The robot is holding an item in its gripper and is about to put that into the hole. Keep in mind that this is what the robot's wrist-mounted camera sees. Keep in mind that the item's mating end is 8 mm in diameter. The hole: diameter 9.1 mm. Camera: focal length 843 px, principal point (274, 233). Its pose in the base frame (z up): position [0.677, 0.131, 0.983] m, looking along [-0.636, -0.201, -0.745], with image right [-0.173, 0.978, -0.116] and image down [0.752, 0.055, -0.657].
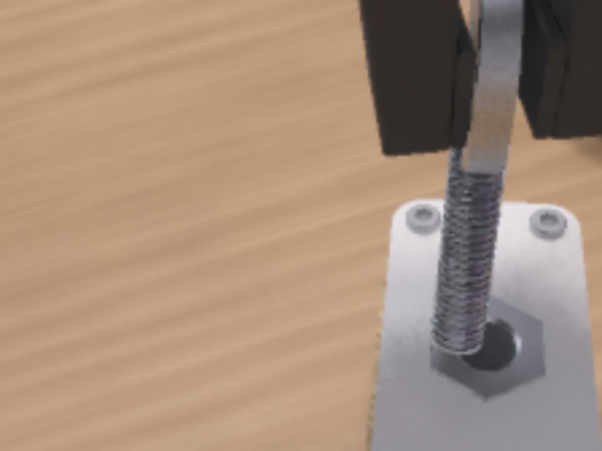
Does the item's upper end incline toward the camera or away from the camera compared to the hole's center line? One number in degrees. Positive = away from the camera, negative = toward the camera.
19.8
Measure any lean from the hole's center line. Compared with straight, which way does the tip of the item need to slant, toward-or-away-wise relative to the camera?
Away from the camera
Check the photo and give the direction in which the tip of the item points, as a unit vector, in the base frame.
[0.34, -0.04, -0.94]
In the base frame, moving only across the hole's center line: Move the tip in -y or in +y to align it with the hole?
+y
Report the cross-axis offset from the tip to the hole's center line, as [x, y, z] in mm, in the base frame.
[-2.5, 4.7, 0.0]
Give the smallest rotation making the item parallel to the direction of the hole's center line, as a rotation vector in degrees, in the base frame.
[2, 20, 0]
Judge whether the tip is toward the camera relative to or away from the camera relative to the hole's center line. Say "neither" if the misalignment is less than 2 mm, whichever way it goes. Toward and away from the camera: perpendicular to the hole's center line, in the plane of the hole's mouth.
Toward
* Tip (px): (456, 340)
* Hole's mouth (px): (486, 343)
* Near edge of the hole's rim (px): (484, 367)
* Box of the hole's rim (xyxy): [457, 319, 516, 368]
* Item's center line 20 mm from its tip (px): (470, 225)
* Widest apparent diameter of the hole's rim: 60 px
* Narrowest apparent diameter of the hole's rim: 48 px
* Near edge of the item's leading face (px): (455, 355)
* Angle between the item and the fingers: 20.1°
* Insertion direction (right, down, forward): [0.12, 0.66, 0.75]
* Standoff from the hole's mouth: 3.9 mm
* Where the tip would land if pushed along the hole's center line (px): (455, 354)
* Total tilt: 19.8°
